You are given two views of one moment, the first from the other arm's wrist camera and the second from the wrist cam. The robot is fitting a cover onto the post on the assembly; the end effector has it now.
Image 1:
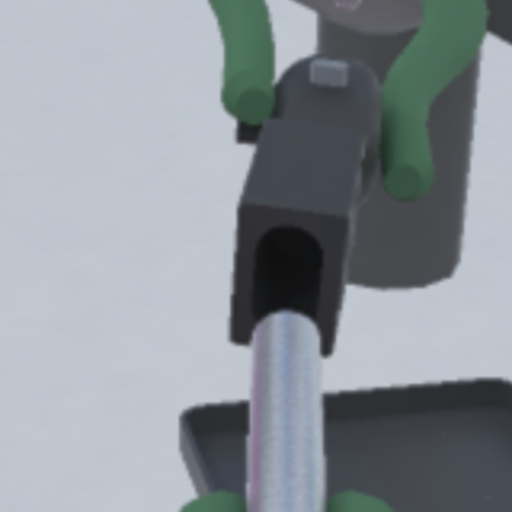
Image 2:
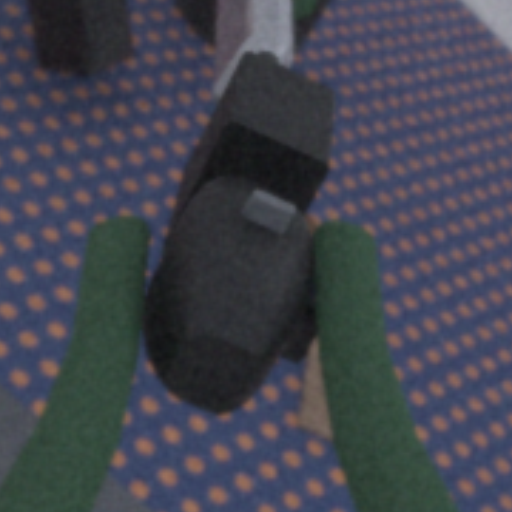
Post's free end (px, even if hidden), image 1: [286, 361]
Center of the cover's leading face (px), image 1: [286, 282]
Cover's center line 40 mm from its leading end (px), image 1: [327, 118]
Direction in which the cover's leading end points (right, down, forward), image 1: [-0.13, 0.63, -0.76]
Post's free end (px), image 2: [252, 82]
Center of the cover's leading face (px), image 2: [258, 134]
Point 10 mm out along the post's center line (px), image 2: [252, 124]
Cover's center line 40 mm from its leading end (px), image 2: [223, 316]
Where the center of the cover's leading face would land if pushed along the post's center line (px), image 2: [258, 73]
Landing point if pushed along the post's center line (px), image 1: [286, 349]
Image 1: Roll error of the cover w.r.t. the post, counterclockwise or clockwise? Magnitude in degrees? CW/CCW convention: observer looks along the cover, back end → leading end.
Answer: Counterclockwise, 5 degrees
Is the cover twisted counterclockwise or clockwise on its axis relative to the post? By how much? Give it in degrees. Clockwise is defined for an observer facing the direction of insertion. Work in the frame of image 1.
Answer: Counterclockwise, 5 degrees
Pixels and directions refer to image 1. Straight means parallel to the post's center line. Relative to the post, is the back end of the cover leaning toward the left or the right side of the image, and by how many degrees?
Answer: Toward the right side, 8 degrees
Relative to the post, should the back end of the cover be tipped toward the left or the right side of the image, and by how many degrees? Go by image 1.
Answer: Toward the left side, 8 degrees
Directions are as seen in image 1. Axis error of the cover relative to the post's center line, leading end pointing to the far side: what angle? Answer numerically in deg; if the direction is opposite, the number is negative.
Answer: 3
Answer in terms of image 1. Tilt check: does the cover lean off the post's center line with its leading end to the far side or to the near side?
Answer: Far side
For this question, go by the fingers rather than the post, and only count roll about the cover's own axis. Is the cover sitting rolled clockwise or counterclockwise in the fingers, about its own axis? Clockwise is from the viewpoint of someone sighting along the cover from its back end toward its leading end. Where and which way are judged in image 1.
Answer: Clockwise
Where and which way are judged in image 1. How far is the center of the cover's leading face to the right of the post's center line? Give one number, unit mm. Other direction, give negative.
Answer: 0.1
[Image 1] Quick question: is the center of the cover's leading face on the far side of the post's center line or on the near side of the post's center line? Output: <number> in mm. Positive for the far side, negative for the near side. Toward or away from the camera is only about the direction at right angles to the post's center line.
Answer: -1.5
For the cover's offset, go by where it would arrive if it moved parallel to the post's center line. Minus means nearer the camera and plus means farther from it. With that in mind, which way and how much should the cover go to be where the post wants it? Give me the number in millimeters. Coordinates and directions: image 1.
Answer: +1.5 mm
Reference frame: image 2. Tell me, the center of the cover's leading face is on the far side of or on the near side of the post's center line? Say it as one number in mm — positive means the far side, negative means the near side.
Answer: -1.4
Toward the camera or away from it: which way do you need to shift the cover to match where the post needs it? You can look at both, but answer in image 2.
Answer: Away
